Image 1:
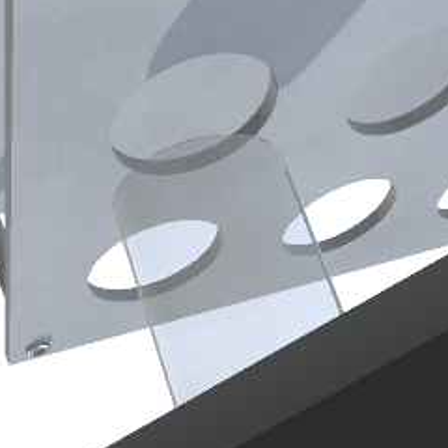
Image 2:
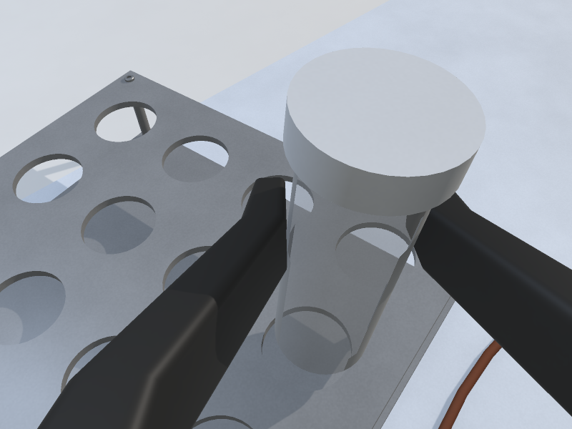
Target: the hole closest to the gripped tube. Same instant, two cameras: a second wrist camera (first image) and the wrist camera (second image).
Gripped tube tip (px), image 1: (199, 183)
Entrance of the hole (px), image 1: (196, 118)
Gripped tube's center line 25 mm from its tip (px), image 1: (250, 329)
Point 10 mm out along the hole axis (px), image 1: (222, 169)
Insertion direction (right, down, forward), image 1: [-0.44, -0.85, 0.30]
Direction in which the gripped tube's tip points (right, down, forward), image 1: [-0.34, -0.89, 0.30]
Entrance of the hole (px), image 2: (306, 346)
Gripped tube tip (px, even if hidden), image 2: (320, 330)
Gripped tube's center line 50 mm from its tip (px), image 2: (351, 223)
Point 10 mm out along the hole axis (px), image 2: (306, 331)
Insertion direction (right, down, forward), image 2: [0.04, 0.63, 0.77]
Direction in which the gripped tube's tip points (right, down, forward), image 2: [-0.07, 0.63, 0.78]
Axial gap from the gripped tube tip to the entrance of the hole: 9.7 mm
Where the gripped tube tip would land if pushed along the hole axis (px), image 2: (320, 345)
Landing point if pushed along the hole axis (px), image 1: (175, 133)
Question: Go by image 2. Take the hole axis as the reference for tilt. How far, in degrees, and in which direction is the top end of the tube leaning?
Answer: 6° to the right
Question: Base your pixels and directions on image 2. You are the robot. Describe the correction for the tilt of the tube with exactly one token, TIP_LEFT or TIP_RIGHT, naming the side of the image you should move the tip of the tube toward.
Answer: TIP_RIGHT
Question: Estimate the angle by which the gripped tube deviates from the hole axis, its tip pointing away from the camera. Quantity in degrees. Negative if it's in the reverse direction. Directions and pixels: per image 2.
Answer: 0
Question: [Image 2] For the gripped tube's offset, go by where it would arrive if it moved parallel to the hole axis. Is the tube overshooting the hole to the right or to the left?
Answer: right
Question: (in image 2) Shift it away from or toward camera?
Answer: Toward
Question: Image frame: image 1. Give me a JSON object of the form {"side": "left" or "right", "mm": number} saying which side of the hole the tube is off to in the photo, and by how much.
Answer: {"side": "left", "mm": 4.0}
